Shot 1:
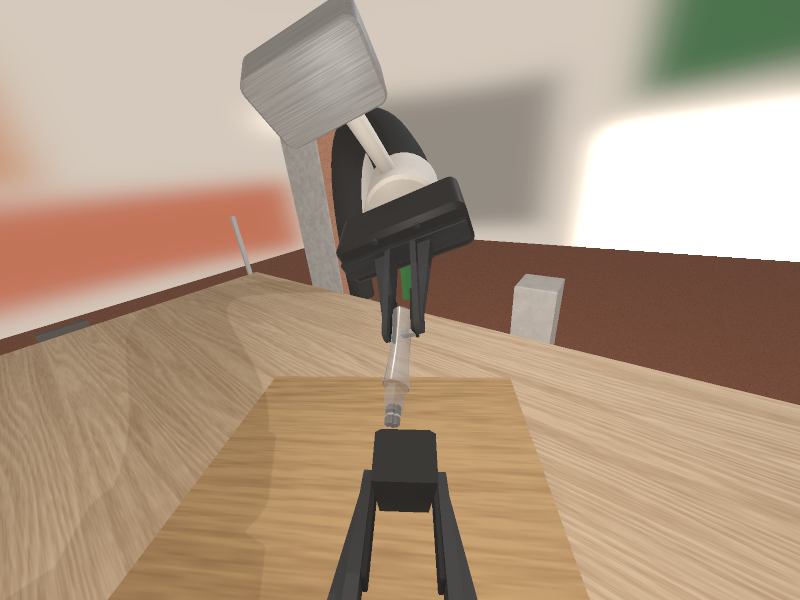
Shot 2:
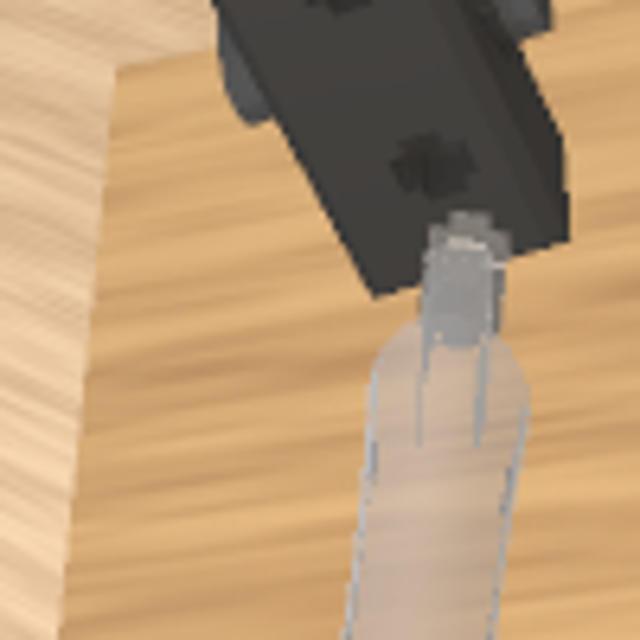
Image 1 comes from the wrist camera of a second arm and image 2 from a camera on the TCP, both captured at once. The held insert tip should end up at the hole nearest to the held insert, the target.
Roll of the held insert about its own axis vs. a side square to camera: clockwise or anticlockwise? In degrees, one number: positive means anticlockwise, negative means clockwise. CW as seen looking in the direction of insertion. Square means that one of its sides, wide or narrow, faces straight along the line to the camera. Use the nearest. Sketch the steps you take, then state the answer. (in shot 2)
Across its tip, its midline runs from [430, 239] to [508, 246]
Square to the camera, that would run from [431, 236] to [507, 249]
So it's rolled about 4° anticlockwise
Answer: +4
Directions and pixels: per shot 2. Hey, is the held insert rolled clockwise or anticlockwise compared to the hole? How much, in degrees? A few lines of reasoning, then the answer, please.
Across its tip, its midline runs from [430, 239] to [508, 246]
Matched to the hole, that would run from [433, 251] to [505, 234]
So it's rolled about 24° clockwise
Answer: 24 deg clockwise
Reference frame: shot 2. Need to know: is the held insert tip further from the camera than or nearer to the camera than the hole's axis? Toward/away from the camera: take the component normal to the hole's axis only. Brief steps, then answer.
Shot 2: tip at [469, 243], hole at [433, 166]
Shot 1: tip at [391, 425], hole at [400, 458]
Let g be the gap along the axis, d the offset away from shot 2's camera, and s the offset to the right in shot 2
s ≈ 3.2 mm
In shot 2 it looks 6.0 mm out along the axis: 0.64 g + 0.77 d - 0.01 s = 6.0
In shot 1 it looks 12.7 mm out along the axis: 0.96 g - 0.26 d - 0.11 s = 12.7
Solving: g = 12.8 mm, d = -2.8 mm
Answer: nearer
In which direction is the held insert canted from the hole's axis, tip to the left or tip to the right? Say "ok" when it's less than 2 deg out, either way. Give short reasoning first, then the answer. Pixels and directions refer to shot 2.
Tip at [469, 243]
30 mm back along its center line: [431, 540]
If it were straight, that would be at [469, 554]
The difference has a component of 38.1 px to the left
At about 14.69 px/mm, that's 38.1 / 14.69 = 2.6 mm
Its back end leans asin(2.6 / 30) = 5° that way, so its tip points to the right
Answer: right
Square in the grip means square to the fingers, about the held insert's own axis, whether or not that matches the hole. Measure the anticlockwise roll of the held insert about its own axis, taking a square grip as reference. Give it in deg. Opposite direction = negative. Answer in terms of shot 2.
0
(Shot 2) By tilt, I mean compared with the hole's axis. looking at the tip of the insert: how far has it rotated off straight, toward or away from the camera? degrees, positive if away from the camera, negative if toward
+2°
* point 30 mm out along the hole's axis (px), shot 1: [401, 391]
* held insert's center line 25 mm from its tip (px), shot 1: [397, 373]
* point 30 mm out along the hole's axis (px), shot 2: [426, 433]
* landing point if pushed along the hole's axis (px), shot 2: [469, 141]
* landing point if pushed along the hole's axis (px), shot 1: [390, 456]
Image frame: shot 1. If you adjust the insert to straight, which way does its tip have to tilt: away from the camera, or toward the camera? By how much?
Toward the camera, 4 degrees
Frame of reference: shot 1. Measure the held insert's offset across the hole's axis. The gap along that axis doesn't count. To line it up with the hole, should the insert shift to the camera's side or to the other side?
the other side
